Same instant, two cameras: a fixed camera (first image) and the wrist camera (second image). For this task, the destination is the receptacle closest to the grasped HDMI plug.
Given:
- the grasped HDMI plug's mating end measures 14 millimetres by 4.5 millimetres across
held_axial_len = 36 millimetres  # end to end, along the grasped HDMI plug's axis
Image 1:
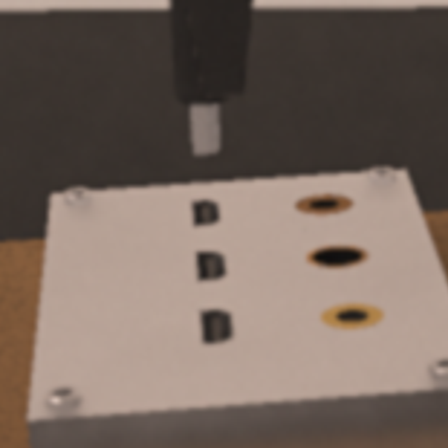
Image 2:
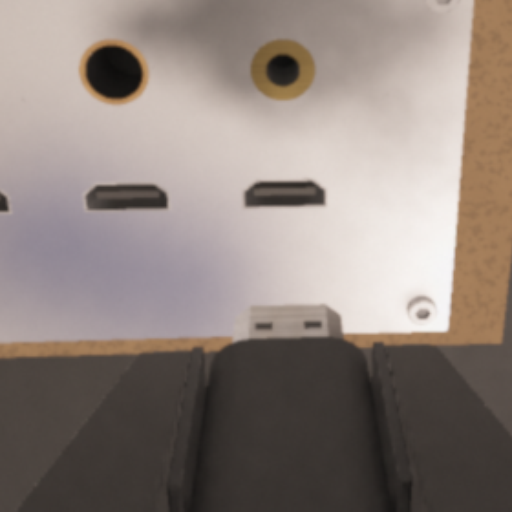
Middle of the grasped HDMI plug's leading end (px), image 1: (205, 141)
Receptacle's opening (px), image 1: (216, 326)
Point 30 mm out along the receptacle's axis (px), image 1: (207, 162)
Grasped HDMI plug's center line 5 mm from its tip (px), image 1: (204, 112)
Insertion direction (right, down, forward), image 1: [0.04, 0.96, 0.26]
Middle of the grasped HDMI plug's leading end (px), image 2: (288, 317)
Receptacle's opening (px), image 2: (284, 193)
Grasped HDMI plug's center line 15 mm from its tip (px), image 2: (289, 407)
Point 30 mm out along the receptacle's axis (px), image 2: (285, 298)
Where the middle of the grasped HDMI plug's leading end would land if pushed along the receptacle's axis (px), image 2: (286, 193)
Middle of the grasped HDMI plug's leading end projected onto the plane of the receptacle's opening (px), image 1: (216, 327)
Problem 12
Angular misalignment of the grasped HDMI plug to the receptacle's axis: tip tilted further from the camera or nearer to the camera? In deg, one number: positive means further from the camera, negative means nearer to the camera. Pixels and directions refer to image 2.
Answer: 0
